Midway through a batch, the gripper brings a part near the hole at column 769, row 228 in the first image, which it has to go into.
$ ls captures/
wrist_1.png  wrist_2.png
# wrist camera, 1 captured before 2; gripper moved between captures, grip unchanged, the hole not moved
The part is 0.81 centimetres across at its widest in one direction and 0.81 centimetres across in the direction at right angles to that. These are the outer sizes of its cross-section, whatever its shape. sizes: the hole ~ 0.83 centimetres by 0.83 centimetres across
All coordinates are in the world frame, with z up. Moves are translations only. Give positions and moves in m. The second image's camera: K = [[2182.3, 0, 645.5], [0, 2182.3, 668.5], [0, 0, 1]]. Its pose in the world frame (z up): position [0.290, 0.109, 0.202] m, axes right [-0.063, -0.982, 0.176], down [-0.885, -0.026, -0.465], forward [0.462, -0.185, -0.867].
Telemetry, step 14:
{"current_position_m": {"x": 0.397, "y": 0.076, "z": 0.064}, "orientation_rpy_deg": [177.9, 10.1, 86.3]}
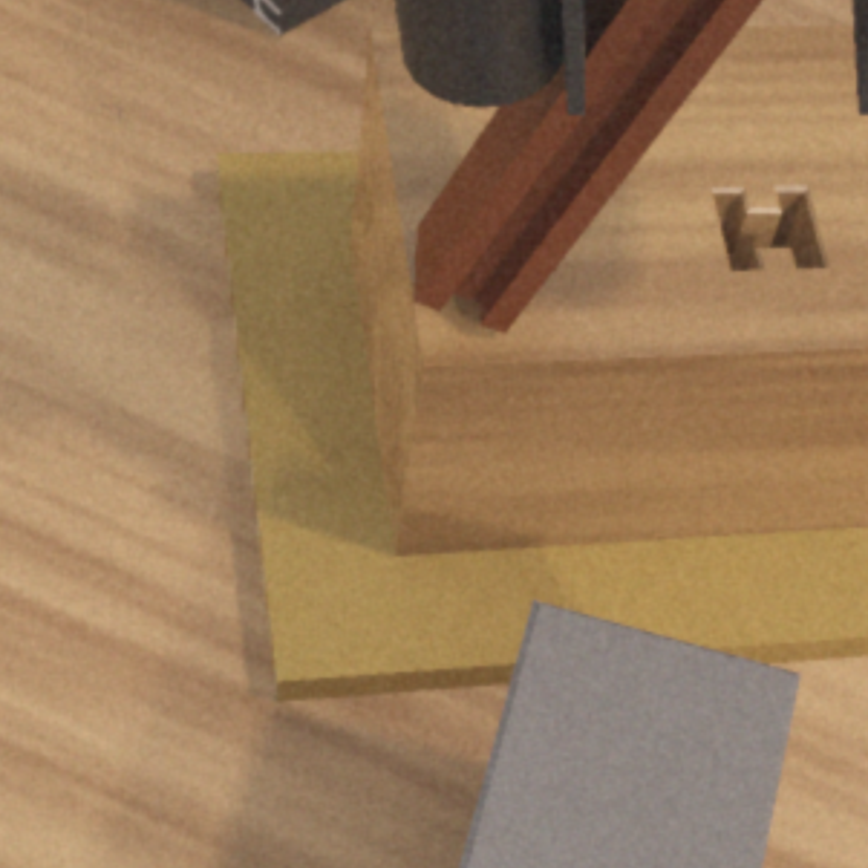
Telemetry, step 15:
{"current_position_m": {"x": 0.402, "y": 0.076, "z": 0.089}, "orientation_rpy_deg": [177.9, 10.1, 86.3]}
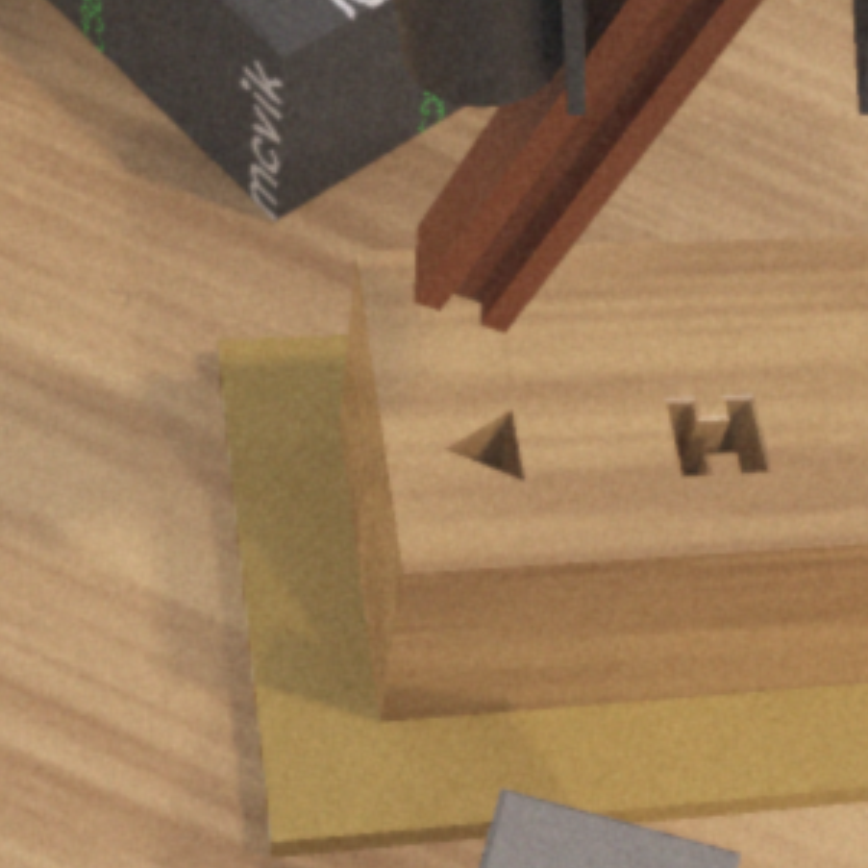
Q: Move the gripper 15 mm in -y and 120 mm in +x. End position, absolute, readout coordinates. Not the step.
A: {"x": 0.522, "y": 0.061, "z": 0.089}

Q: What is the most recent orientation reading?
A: [177.9, 10.1, 86.3]
